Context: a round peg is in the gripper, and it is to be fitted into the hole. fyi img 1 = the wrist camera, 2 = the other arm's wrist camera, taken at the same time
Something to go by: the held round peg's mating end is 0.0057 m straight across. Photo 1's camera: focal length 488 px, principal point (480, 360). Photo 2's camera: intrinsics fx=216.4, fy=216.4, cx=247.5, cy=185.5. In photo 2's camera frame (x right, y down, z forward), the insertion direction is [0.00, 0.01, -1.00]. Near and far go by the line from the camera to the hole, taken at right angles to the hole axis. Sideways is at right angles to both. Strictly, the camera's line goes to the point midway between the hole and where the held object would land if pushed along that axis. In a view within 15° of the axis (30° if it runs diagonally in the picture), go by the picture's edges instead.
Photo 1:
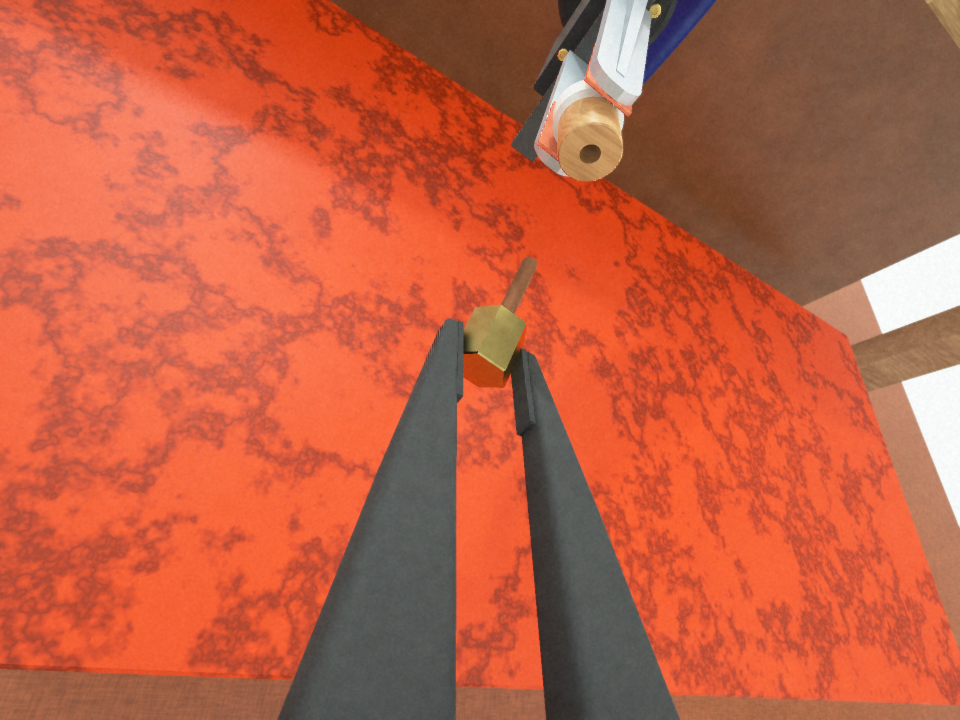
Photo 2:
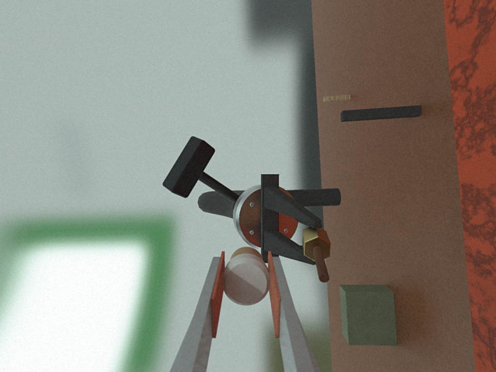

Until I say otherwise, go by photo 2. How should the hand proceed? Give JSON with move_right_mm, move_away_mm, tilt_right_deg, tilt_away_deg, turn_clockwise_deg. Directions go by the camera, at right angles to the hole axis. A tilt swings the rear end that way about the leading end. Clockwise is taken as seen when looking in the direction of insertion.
{"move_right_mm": -36.2, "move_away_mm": -25.3, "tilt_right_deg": -15, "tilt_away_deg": 9, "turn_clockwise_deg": 0}
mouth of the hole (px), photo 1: (590, 154)
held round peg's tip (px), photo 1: (530, 262)
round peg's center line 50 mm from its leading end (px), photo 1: (478, 370)
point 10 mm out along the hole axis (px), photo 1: (591, 174)
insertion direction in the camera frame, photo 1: [0.09, -0.81, 0.58]
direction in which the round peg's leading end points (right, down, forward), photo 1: [0.37, -0.77, 0.52]
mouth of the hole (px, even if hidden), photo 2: (246, 263)
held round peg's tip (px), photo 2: (324, 278)
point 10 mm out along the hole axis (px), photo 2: (246, 257)
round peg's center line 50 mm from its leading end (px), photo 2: (313, 236)
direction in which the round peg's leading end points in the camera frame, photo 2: [-0.17, 0.25, -0.95]
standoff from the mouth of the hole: 1.3 mm
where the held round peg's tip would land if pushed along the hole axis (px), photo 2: (325, 279)
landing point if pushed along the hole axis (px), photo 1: (530, 259)

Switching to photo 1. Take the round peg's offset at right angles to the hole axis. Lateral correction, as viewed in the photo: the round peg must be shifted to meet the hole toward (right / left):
Right

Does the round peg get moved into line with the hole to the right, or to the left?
right
